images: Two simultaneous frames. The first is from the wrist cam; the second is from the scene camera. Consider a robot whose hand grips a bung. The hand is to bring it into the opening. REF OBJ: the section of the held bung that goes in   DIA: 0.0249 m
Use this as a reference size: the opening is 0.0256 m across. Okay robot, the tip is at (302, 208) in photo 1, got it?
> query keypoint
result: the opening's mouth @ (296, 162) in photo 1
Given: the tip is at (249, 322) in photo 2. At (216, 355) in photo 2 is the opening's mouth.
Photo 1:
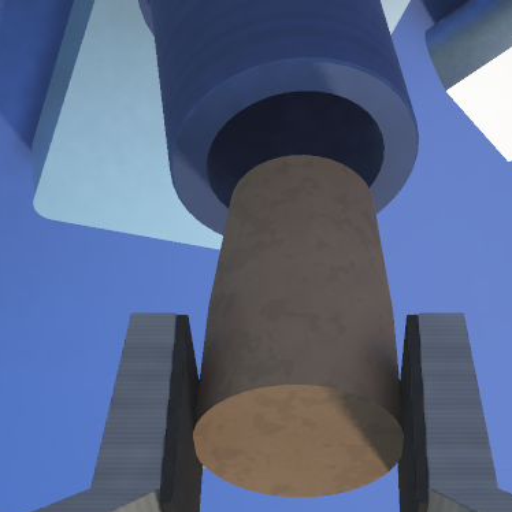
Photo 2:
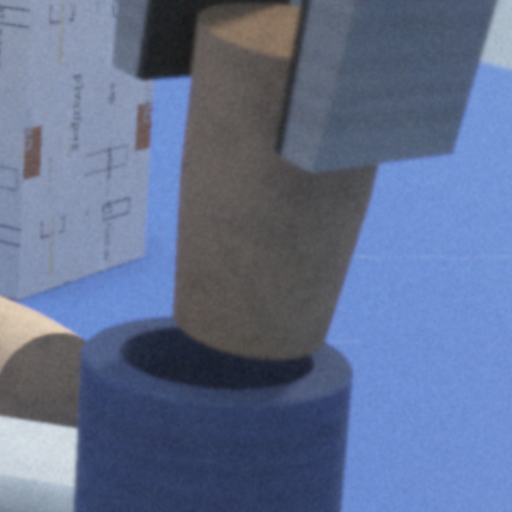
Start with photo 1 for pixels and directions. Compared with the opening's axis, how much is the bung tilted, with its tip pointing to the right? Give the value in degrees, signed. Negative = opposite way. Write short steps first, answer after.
Tip at (302, 208)
30 mm back along its center line: (299, 377)
If it were straight, that would be at (336, 376)
The difference has a component of 36.1 px to the left
At about 7.7 px/mm, that's 36.1 / 7.7 = 4.7 mm
Its rear end leans asin(4.7 / 30) = 9° that way, so its tip points to the right
Answer: 9
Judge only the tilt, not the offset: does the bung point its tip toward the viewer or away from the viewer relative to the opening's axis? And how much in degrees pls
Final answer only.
2 degrees away
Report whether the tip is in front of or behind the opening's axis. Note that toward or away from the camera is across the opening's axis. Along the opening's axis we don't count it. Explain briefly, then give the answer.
Photo 1: tip at (302, 208), opening at (296, 162)
Photo 2: tip at (249, 322), opening at (216, 355)
Let g be the gap along the axis, d the offset away from photo 1's camera, and s the offset to the right in photo 1
s ≈ -0.5 mm
In photo 1 it looks 6.6 mm out along the axis: 0.7 g + 0.71 d = 6.6
In photo 2 it looks 4.7 mm out along the axis: 0.95 g + 0.24 d + 0.21 s = 4.7
Solving: g = 3.6 mm, d = 5.7 mm
Answer: Behind
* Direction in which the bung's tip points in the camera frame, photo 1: [0.00, -0.83, 0.56]
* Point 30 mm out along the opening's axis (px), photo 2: (231, 132)
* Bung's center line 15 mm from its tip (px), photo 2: (268, 219)
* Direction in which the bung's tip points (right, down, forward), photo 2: [-0.14, 0.93, 0.33]
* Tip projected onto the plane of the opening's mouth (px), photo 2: (247, 349)
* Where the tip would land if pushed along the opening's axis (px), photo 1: (298, 190)
